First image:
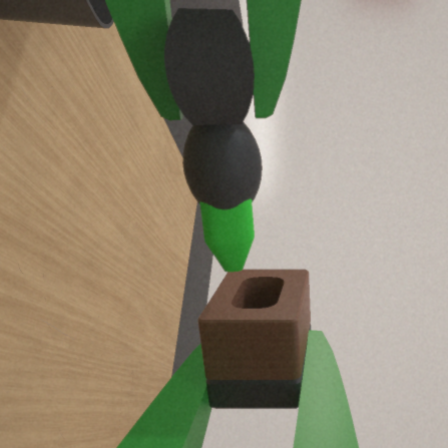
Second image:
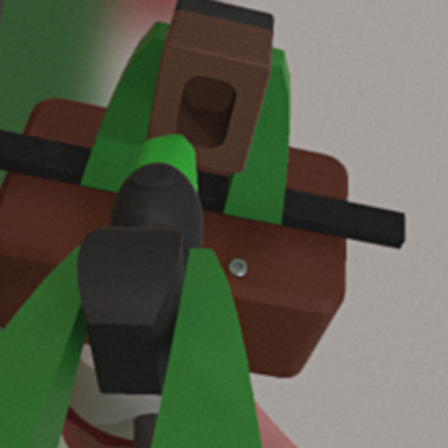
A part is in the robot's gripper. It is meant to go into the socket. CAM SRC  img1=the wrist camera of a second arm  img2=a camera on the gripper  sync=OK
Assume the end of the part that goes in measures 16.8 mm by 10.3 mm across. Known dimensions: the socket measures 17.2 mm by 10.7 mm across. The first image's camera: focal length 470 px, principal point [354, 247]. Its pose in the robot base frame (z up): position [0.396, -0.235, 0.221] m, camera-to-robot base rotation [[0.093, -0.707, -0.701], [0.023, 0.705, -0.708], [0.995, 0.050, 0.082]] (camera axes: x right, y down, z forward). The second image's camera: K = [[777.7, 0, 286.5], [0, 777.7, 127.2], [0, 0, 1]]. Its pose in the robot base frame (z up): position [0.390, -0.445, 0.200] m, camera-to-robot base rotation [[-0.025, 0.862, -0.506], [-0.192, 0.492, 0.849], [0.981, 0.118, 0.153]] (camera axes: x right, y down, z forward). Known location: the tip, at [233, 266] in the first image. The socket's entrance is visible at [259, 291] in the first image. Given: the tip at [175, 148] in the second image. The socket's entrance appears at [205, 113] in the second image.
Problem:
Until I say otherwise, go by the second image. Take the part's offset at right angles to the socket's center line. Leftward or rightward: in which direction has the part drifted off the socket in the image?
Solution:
Leftward

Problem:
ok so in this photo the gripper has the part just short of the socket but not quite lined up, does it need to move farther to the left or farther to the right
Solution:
farther to the right

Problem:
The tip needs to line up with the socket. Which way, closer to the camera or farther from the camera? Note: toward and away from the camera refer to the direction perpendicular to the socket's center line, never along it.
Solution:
closer

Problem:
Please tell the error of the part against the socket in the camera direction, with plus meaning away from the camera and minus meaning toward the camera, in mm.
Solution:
+4.0 mm

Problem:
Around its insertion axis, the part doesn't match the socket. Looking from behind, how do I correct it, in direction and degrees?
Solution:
Clockwise by 13.2°
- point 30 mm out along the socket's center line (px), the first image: [249, 167]
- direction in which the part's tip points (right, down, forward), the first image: [0.00, 0.94, 0.35]
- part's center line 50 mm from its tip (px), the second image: [127, 353]
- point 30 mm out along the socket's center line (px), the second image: [187, 209]
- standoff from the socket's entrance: 8.4 mm
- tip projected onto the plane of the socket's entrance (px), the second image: [180, 124]
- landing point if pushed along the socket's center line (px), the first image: [237, 299]
